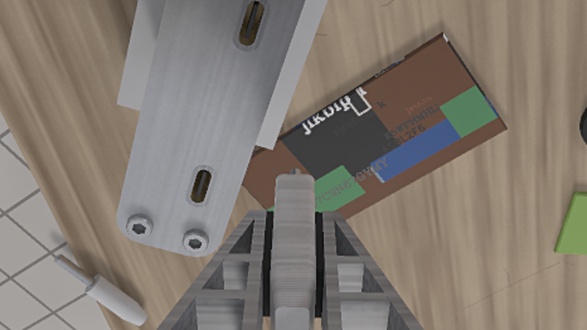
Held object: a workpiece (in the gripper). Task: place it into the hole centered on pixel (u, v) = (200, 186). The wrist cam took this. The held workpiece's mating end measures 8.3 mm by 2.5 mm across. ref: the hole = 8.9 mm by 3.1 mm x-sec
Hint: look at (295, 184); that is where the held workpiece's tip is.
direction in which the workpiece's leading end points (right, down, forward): [0.01, -0.56, 0.83]
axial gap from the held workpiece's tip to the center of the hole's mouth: 1.3 mm
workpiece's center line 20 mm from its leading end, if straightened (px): (291, 246)
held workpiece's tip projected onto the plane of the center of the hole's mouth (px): (295, 181)
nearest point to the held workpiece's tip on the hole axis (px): (200, 189)
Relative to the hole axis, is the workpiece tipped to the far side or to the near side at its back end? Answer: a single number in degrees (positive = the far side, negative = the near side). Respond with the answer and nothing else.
-2.1
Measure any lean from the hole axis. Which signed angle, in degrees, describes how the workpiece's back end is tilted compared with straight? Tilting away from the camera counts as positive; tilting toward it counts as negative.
-2.1°
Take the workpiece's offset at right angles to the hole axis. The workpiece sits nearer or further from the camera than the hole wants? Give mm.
Nearer, 4.8 mm.
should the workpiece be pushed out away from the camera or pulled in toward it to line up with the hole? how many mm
pushed out away from the camera, 4.8 mm
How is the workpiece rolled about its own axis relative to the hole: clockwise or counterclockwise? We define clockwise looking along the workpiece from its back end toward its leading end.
counterclockwise
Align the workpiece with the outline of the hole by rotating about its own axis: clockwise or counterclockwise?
clockwise
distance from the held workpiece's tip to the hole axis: 20.0 mm
